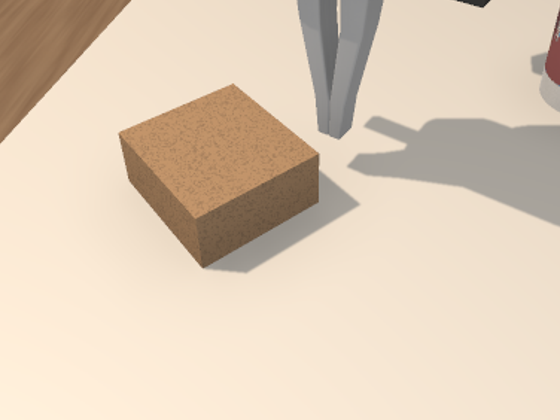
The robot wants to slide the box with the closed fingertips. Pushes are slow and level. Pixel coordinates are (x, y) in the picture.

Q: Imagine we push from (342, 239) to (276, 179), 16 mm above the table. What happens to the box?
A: It slides, and turns counterclockwise by about 15° (seen from above).
